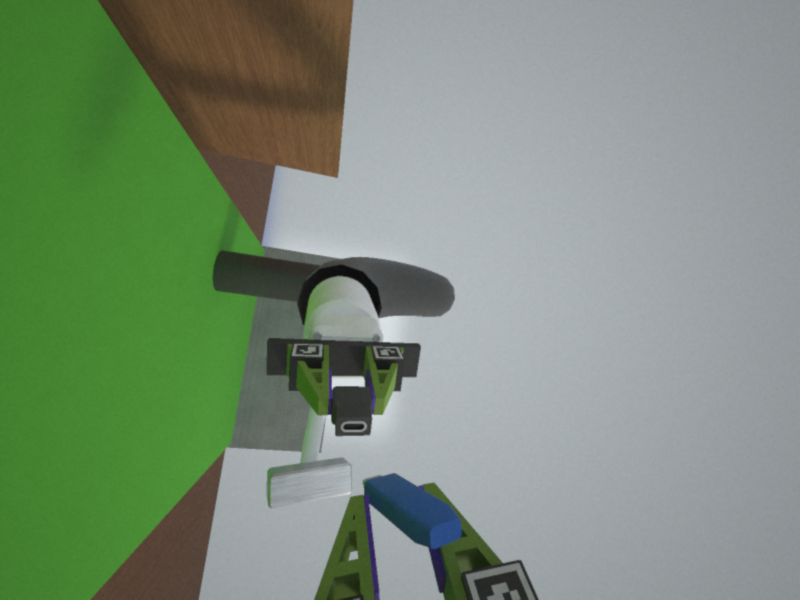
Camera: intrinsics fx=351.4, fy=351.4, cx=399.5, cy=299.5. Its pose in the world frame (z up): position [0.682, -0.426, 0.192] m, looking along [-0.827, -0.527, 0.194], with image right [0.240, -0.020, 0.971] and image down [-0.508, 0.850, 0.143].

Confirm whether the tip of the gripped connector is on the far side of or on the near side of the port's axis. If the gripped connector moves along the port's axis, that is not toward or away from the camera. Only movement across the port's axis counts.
Far side
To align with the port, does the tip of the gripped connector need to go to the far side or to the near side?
Near side
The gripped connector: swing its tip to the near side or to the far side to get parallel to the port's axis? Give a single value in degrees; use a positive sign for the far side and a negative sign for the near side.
-22
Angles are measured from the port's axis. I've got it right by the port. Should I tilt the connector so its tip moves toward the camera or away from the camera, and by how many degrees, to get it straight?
Tip toward the camera, 22°
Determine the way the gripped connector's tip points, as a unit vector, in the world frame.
[-0.89, -0.33, -0.30]
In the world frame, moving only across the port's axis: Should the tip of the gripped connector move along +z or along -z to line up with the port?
-z
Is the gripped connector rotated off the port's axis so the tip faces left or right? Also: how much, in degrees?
22 degrees left
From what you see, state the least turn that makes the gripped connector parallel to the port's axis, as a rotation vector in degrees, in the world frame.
[-12, 10, 26]
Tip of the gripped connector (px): (372, 480)
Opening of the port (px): (353, 426)
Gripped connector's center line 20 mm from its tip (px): (398, 499)
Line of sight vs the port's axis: 37 degrees
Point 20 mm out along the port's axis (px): (357, 461)
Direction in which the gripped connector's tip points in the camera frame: [-0.50, 0.13, 0.86]
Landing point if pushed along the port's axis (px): (366, 442)
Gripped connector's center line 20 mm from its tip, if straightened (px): (379, 528)
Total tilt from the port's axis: 30 degrees
